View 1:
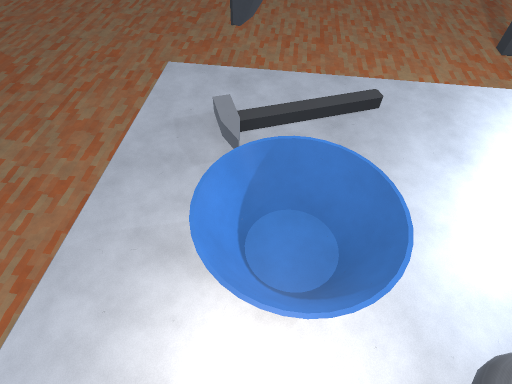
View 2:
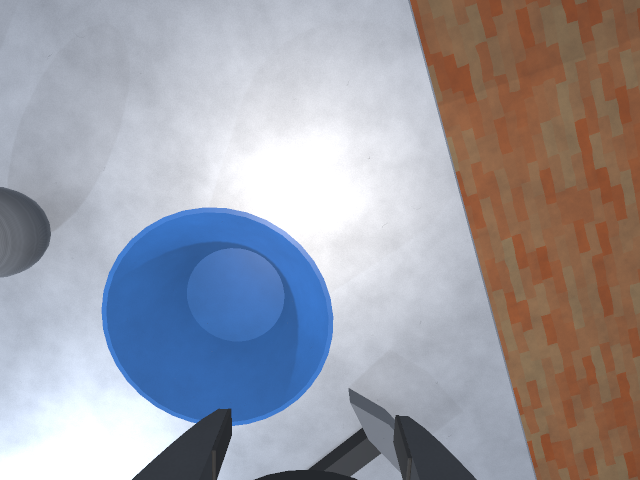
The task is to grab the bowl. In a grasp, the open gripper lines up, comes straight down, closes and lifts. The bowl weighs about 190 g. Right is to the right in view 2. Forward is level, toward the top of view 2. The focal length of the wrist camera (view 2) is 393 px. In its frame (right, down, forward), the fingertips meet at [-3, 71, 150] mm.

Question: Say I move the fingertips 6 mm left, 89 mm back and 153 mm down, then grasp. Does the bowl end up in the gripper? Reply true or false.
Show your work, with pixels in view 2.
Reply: Open fingertips: [272, 399] and [349, 402]
Their height above the table: 46 mm
Way in: a finger hits the bowl at [269, 411].
Answer: false

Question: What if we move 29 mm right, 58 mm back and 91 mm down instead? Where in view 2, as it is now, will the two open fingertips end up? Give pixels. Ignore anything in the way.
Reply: [313, 412] and [411, 415]

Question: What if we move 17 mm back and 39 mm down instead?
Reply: [251, 400] and [378, 405]

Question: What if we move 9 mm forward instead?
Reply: [230, 400] and [394, 407]

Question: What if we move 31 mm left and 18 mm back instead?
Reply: [155, 463] and [313, 469]

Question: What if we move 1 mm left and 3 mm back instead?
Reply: [230, 429] and [391, 435]
